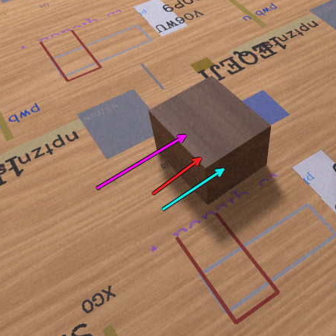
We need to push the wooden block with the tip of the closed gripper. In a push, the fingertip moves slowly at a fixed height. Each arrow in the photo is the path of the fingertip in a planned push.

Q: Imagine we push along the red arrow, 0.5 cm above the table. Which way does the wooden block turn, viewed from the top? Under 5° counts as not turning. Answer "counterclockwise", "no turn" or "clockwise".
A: no turn
